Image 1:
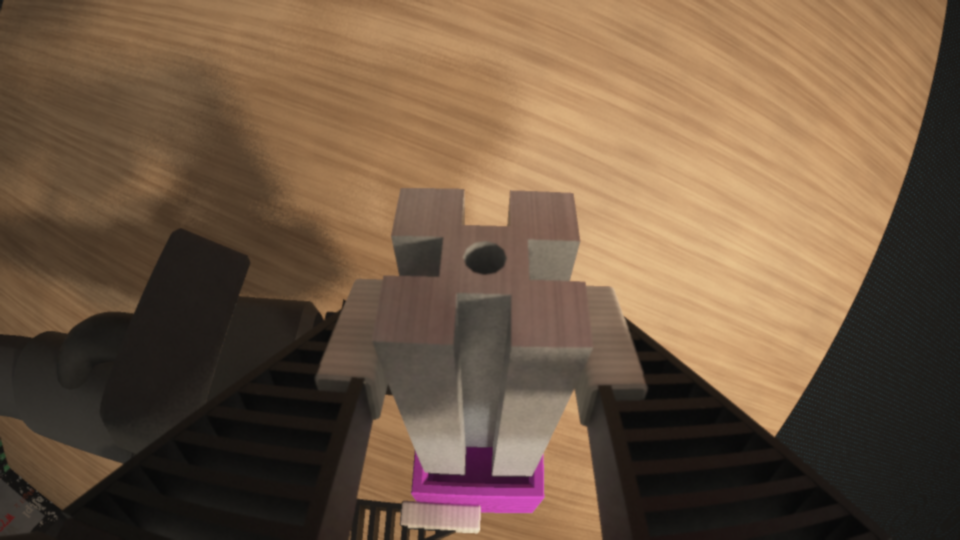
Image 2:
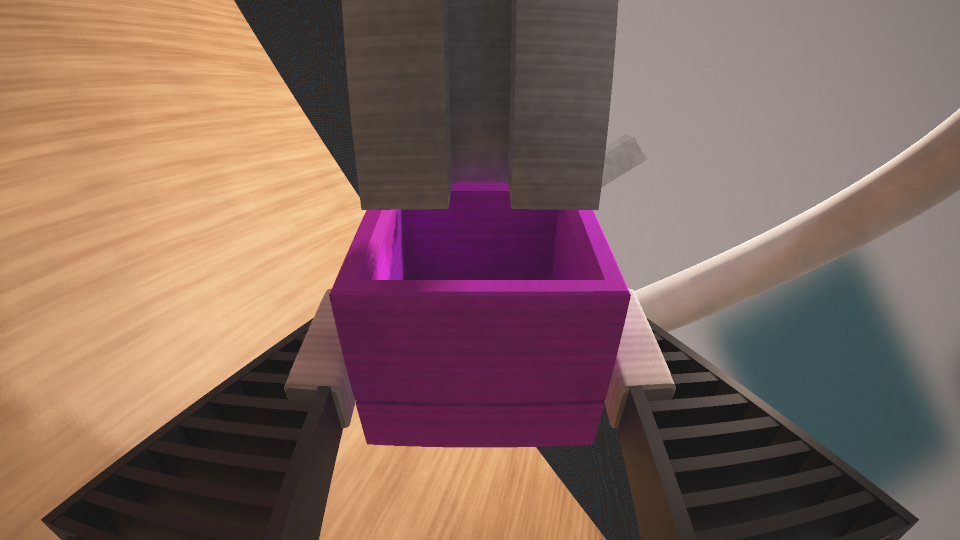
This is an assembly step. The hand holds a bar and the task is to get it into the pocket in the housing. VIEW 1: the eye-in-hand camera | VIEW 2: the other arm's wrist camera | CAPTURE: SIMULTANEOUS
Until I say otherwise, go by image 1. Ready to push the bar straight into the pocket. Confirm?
Yes. It's lined up and straight, so guide it straight in.

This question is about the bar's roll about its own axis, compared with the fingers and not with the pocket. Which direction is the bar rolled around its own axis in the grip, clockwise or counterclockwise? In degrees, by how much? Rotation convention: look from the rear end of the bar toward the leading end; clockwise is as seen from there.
0.0°

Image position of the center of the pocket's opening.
[479, 434]

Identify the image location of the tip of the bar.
[479, 425]

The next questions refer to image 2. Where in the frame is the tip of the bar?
[479, 165]

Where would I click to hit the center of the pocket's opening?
[479, 220]

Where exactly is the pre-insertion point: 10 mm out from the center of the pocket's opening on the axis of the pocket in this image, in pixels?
[479, 162]

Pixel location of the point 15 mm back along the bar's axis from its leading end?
[479, 68]

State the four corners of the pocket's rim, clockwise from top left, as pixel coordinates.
[399, 184], [560, 184], [592, 273], [367, 273]

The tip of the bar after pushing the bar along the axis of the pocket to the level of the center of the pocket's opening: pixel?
[479, 220]

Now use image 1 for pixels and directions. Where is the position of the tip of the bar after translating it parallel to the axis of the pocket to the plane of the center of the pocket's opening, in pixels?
[479, 434]
